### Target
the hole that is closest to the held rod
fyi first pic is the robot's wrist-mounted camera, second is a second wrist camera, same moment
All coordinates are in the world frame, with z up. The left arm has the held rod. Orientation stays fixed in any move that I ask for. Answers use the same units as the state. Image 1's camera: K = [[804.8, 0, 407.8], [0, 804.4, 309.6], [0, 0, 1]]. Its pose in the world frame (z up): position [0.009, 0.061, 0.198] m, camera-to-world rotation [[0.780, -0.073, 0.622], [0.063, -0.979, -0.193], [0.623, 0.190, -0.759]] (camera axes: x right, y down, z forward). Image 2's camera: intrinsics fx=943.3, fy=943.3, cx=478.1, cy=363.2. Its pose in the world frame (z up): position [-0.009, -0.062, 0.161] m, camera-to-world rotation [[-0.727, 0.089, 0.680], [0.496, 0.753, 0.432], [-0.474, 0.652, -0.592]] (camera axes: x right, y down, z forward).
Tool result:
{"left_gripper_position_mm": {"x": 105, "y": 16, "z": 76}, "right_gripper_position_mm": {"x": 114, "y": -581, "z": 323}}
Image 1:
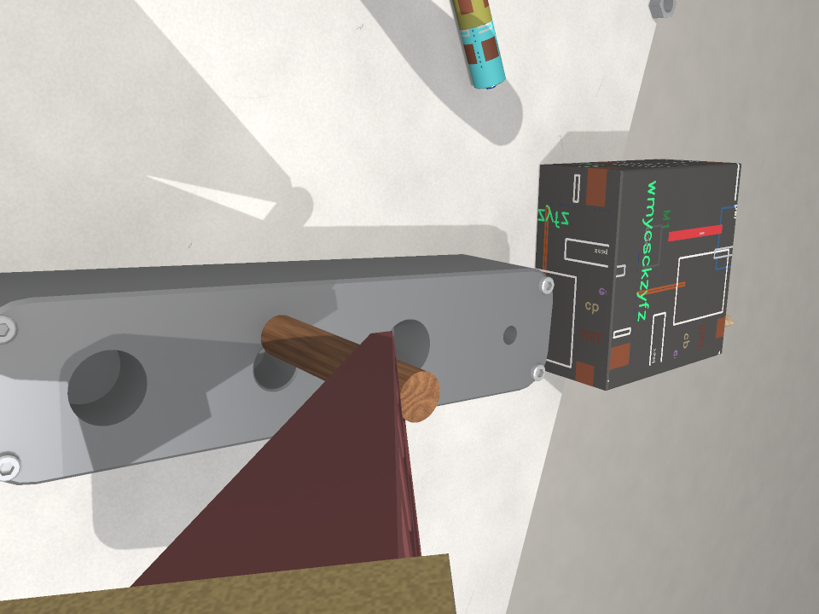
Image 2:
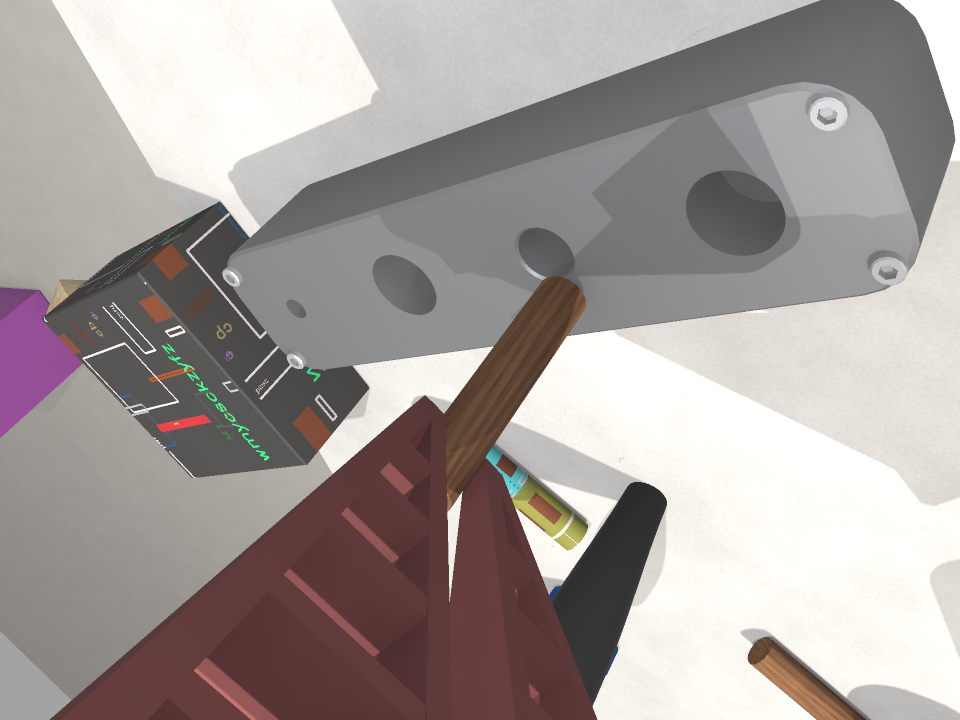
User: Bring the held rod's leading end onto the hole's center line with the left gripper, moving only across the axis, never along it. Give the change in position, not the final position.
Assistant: {"x": 1, "y": -8, "z": 0}

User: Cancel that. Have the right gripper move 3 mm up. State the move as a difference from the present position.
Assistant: {"x": 0, "y": 0, "z": 3}
